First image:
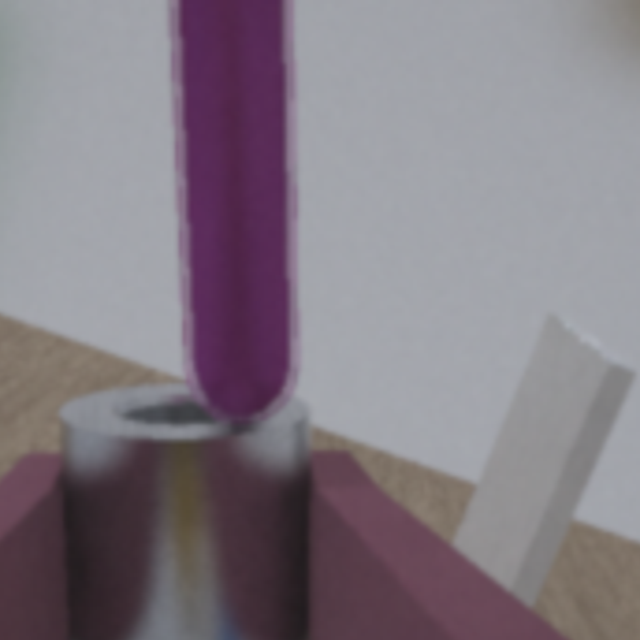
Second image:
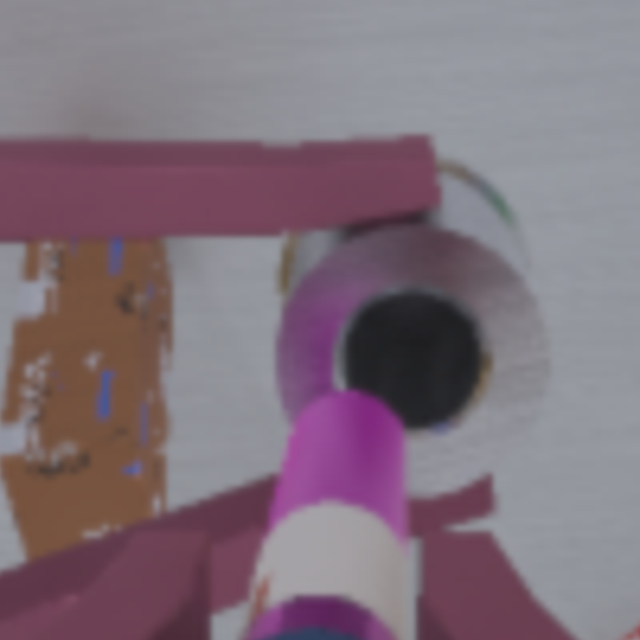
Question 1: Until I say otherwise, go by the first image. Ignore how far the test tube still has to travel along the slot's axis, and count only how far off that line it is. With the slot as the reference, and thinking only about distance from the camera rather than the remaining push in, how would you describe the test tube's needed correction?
Further from the camera
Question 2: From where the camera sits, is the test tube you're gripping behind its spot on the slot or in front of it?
In front
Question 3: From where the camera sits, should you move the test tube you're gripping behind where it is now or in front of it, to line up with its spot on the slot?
Behind
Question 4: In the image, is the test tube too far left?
No
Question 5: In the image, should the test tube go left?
Yes
